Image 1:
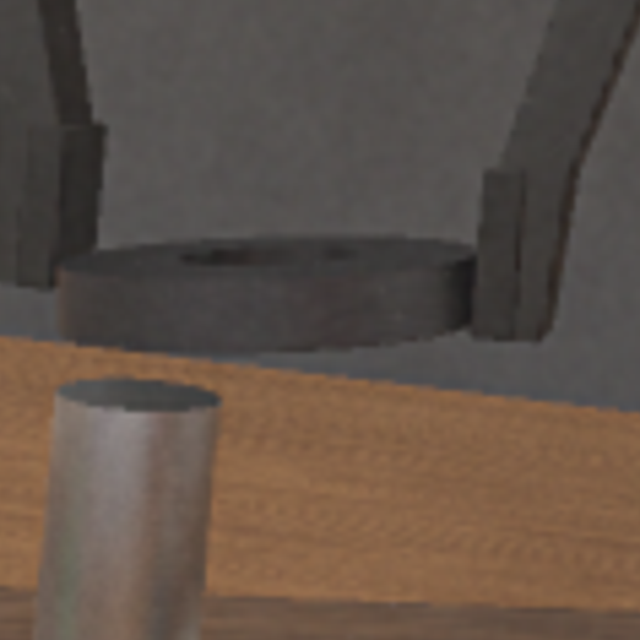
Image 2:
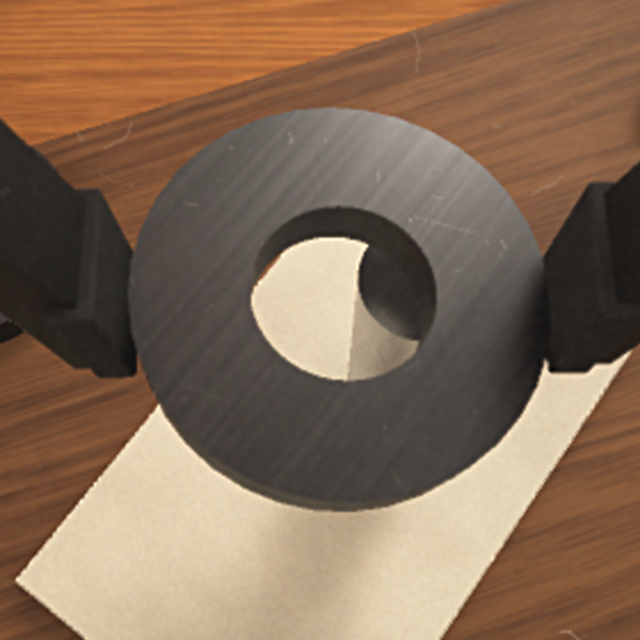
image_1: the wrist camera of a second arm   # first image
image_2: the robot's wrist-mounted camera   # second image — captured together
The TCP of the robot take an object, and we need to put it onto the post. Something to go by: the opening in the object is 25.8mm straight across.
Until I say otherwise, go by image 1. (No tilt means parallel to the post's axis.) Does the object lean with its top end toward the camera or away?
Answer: away
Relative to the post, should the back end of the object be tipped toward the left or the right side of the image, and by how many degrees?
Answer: Toward the right side, 5.9 degrees
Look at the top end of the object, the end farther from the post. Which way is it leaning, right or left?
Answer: Left
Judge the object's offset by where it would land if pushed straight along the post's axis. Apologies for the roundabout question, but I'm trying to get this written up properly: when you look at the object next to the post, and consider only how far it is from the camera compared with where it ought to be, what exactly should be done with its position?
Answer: Move it closer to the camera
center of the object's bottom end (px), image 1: (272, 322)
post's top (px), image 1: (138, 394)
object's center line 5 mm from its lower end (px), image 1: (271, 286)
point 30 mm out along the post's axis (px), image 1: (159, 170)
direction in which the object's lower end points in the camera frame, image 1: [0.02, 1.00, -0.07]
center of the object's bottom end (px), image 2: (336, 315)
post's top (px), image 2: (425, 278)
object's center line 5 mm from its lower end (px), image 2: (340, 302)
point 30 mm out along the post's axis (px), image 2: (455, 176)
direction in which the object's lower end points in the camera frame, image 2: [-0.09, 0.27, 0.96]
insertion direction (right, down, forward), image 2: [0.02, 0.28, 0.96]
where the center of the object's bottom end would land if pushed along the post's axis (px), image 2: (335, 339)
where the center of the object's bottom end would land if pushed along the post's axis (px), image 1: (266, 393)
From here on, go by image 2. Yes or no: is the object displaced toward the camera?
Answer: Yes
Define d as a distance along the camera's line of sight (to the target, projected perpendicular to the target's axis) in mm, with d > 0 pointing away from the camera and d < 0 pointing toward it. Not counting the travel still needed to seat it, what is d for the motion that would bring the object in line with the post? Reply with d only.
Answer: 13.1
